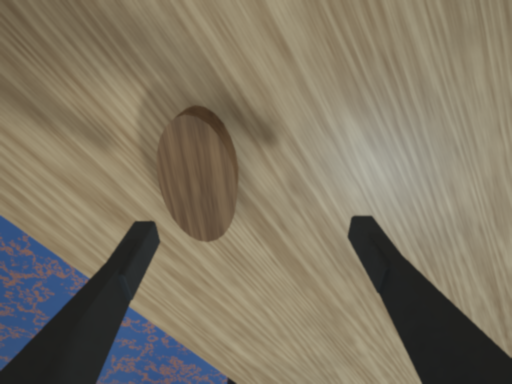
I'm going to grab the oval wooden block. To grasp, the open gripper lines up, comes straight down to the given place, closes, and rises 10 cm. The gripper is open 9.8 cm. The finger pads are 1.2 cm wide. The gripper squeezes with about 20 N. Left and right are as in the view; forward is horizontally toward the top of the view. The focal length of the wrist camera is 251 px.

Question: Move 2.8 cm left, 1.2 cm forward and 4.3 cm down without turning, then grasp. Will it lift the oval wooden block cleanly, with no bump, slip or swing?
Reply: Yes

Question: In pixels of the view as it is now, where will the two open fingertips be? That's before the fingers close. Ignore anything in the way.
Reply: (132, 176) and (285, 172)

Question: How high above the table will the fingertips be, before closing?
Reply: 2.5 cm
